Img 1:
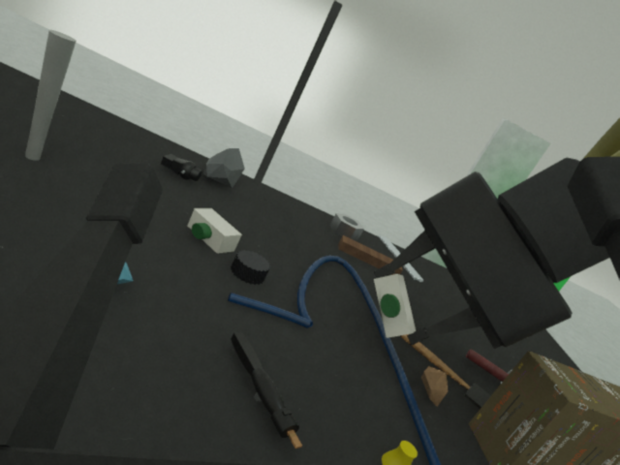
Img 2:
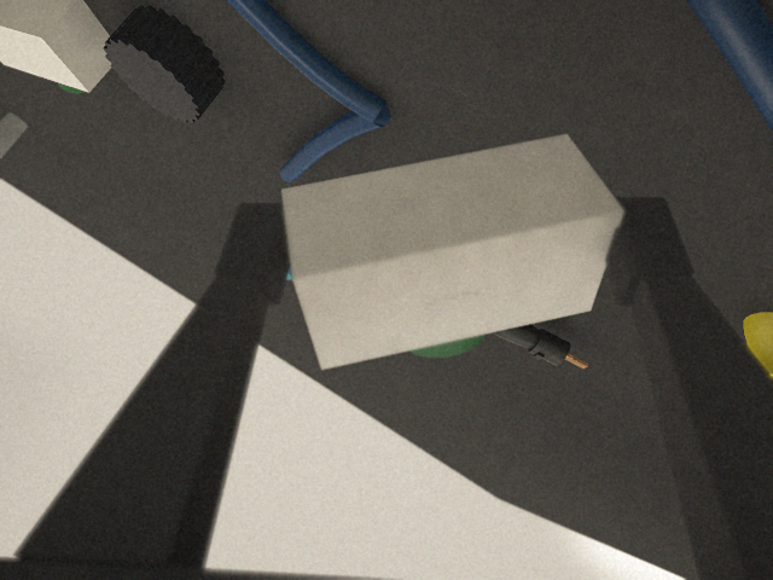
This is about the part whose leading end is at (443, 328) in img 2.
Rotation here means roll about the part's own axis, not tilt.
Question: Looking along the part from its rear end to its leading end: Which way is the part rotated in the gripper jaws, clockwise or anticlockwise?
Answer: anticlockwise
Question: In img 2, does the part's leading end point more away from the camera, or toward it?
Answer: away
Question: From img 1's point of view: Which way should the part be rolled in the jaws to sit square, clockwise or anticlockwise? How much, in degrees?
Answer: anticlockwise, 16 degrees
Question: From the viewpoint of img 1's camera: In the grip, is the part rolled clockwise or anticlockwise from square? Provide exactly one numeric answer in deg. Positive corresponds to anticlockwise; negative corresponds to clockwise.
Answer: -16
